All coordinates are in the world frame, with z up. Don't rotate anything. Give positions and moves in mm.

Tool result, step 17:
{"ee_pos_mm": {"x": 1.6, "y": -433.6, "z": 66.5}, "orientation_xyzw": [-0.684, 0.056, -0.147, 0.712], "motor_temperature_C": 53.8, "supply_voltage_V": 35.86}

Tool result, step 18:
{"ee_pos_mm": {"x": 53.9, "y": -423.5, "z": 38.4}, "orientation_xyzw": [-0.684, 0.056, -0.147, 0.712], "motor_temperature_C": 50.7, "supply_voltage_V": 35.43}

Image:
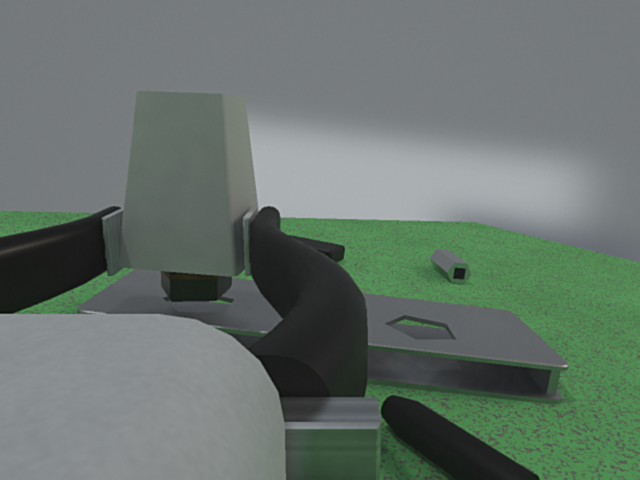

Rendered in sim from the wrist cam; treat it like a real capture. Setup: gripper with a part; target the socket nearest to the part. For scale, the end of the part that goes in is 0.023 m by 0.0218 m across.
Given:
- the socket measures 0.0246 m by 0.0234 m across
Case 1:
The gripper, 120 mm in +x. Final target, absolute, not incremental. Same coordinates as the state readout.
{"x": 173.9, "y": -423.5, "z": 38.4}
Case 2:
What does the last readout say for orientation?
[-0.684, 0.056, -0.147, 0.712]
